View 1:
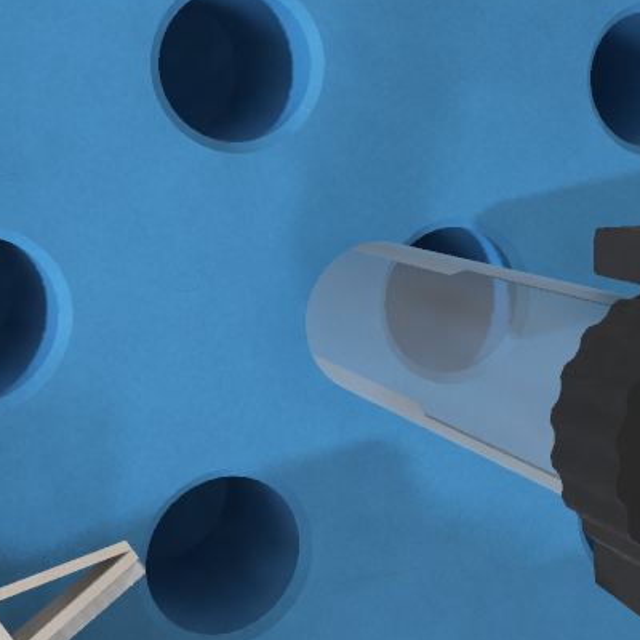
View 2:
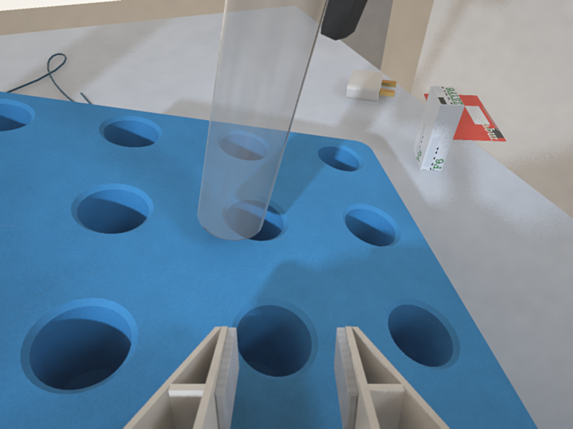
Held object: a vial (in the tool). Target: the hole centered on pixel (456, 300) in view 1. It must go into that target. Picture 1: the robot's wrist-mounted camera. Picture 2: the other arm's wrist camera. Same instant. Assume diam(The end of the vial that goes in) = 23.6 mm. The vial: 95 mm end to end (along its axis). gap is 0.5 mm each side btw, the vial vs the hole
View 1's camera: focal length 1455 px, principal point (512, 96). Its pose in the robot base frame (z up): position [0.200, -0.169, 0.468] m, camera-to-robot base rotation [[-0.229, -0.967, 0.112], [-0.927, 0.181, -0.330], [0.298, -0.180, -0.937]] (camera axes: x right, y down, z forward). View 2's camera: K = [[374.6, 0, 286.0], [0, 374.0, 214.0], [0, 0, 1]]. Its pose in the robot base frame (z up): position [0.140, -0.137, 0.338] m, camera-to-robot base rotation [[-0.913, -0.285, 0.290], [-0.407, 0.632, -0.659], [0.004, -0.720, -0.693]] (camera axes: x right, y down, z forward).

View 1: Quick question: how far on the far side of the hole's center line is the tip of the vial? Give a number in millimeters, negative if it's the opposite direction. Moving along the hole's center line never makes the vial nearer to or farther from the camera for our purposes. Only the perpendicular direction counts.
-18
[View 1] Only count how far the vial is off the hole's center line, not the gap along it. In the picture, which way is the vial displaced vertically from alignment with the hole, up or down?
Down
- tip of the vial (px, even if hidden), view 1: (375, 316)
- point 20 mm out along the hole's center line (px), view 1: (511, 316)
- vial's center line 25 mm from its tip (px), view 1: (443, 340)
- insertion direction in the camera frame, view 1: [-0.46, 0.00, 0.89]
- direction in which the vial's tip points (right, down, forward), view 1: [-0.46, 0.00, 0.89]
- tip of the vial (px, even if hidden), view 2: (230, 218)
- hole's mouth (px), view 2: (256, 216)
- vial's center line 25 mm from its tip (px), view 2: (242, 162)
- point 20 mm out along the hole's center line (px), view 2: (266, 178)
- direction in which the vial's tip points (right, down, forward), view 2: [-0.25, 0.73, 0.64]
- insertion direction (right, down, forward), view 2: [-0.25, 0.73, 0.64]
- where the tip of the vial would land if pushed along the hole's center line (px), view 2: (226, 239)
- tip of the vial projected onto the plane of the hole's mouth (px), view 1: (349, 307)
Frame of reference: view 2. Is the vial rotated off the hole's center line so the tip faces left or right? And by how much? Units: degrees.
0°
